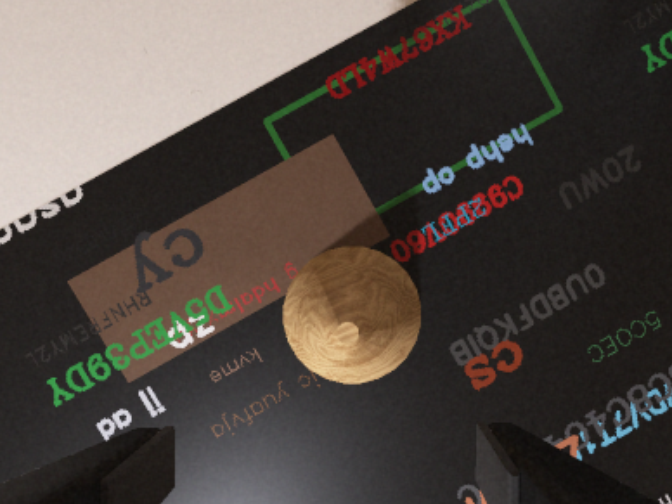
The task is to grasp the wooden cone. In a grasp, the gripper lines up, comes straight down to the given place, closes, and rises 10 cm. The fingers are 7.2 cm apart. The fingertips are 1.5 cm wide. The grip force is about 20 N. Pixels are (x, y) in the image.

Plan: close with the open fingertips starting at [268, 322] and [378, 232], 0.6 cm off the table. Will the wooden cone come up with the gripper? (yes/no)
no
